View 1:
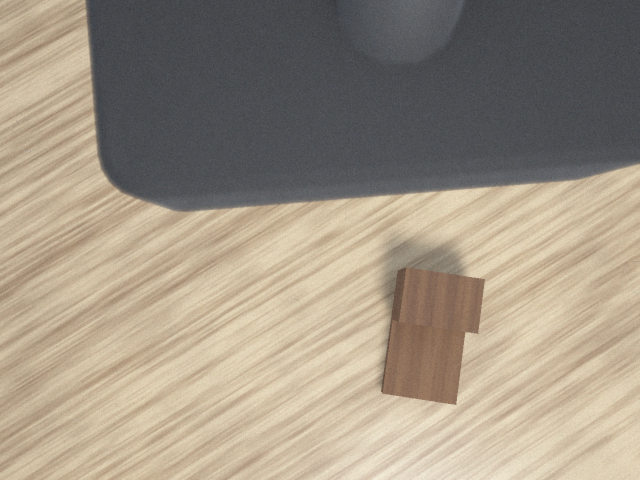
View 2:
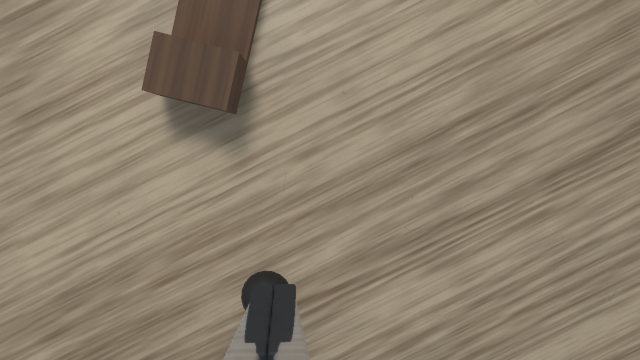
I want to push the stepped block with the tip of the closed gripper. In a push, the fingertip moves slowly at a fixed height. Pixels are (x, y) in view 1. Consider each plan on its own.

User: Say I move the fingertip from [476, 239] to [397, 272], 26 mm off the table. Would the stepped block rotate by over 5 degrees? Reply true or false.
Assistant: true

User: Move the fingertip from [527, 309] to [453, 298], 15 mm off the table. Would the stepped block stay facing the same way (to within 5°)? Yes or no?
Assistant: No

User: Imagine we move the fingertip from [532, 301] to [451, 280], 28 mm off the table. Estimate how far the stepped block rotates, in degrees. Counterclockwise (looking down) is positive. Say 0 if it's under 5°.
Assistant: 26

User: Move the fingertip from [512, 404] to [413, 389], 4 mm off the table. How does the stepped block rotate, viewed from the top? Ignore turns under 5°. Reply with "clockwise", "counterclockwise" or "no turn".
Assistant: clockwise

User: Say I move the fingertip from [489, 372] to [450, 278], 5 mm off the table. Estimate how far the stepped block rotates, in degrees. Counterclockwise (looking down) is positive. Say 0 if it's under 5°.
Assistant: 35

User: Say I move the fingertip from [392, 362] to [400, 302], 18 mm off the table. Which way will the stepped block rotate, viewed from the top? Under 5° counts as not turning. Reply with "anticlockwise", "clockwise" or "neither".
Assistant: clockwise

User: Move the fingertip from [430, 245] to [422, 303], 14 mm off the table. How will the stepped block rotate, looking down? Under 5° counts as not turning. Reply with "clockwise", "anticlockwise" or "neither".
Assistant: anticlockwise
